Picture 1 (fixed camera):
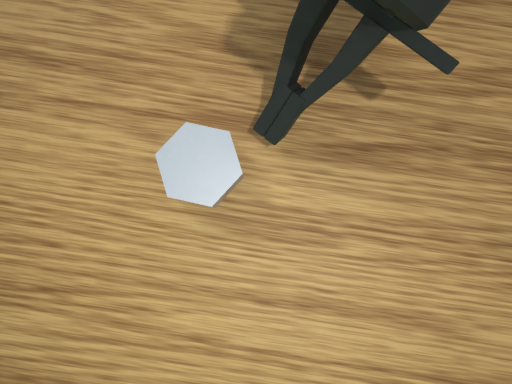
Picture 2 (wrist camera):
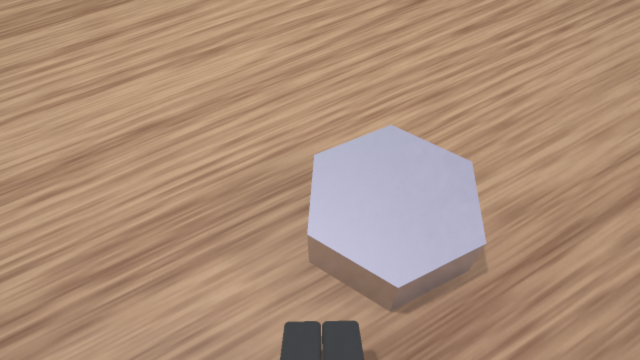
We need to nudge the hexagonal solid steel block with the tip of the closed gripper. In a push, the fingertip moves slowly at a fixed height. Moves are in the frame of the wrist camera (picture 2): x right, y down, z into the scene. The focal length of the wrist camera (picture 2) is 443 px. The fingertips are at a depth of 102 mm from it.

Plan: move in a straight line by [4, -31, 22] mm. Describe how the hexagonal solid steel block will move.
It slides, and turns clockwise by about 20° (seen from above).

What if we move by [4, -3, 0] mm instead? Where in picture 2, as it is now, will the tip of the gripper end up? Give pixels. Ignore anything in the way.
[339, 345]
